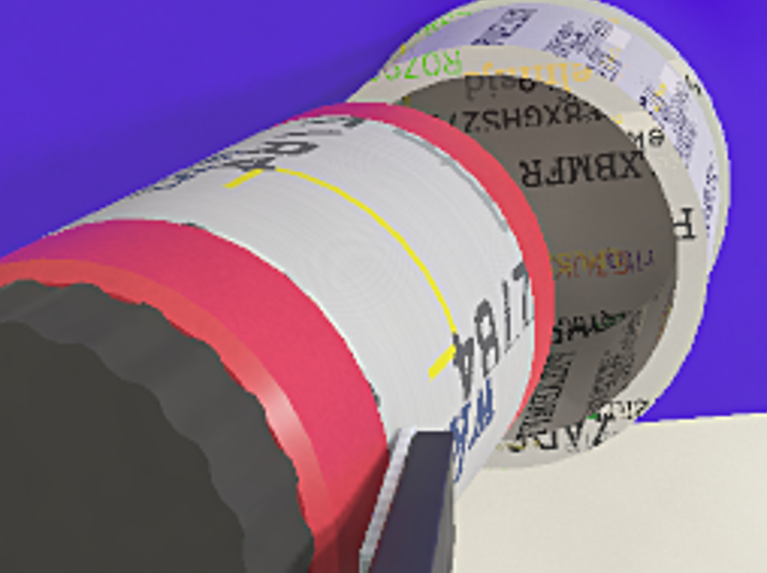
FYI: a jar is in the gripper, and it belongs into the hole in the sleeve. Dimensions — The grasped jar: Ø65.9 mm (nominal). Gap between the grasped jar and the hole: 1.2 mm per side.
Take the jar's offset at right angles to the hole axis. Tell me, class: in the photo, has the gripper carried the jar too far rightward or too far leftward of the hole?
It has carried it too far leftward.
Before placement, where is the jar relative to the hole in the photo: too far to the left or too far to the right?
It's too far to the left.
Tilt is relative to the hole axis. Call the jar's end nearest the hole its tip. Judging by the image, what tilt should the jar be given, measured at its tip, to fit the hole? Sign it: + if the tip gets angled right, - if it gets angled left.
-7°
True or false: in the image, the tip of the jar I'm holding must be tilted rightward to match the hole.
False
